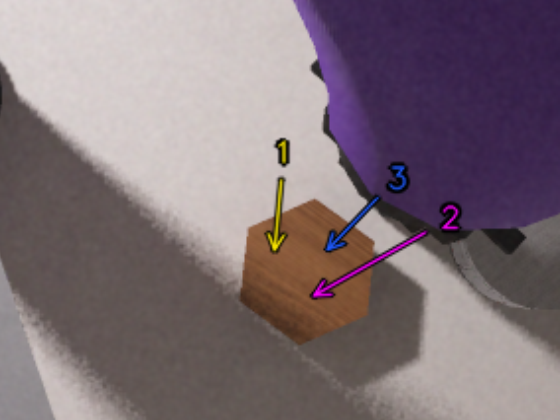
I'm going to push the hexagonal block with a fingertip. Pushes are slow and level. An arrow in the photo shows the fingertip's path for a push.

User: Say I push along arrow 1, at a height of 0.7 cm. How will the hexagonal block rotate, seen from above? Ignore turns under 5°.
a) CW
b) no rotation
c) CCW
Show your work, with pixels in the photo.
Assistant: The push goes from [281, 179] to [274, 249].
In the photo, it goes mostly down.
The center of mass is at [306, 272].
The push's line passes left of the center of mass.
Pushing down, left of the center of mass, turns it counterclockwise.
Answer: c
